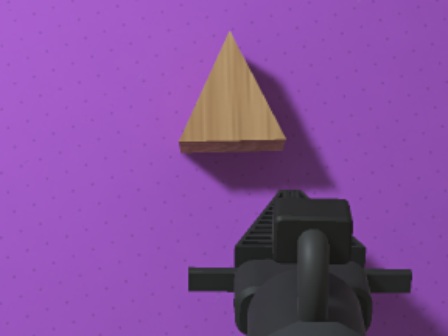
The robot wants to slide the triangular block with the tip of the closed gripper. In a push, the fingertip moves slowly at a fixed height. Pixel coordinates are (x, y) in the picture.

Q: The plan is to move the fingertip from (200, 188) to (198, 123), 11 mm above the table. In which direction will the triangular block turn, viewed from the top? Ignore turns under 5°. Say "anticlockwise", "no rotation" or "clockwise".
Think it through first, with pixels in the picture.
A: In the picture, it goes mostly up.
The center of mass is at (231, 110).
The push's line passes left of the center of mass.
Pushing up, left of the center of mass, turns it clockwise.
Answer: clockwise
